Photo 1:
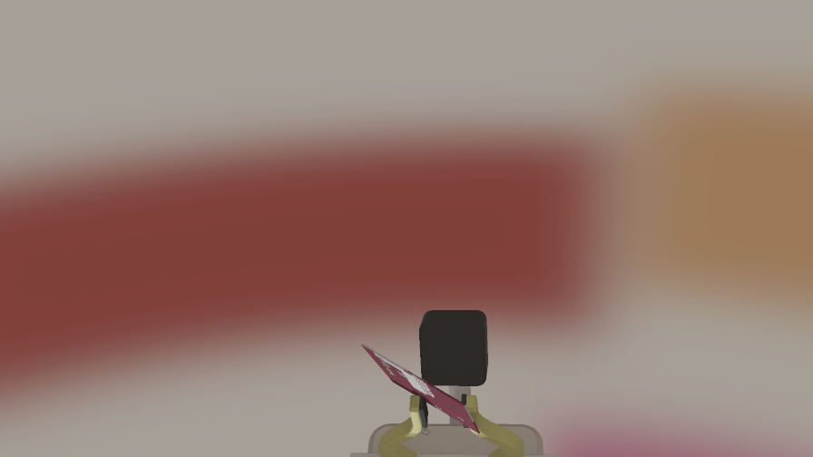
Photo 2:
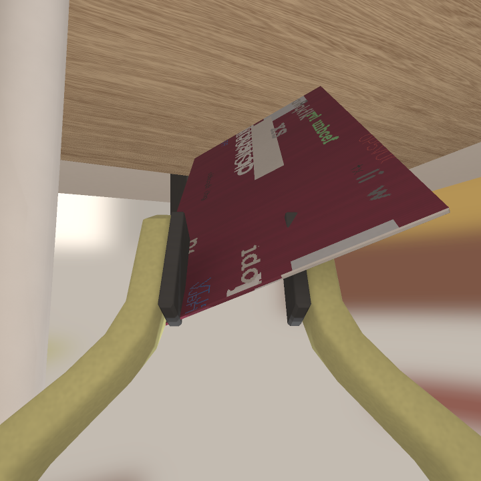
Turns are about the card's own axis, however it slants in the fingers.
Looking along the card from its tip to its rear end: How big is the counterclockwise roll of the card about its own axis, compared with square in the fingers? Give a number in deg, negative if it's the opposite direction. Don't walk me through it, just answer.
-30.4

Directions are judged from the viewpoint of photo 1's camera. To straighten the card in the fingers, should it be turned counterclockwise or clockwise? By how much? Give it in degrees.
Counterclockwise, 30.4 degrees

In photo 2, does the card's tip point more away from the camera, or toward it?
Away

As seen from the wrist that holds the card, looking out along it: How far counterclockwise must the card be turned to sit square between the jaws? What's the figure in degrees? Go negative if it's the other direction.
-30.4

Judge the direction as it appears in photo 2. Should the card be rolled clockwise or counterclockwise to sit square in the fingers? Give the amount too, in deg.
Clockwise, 30.4 degrees
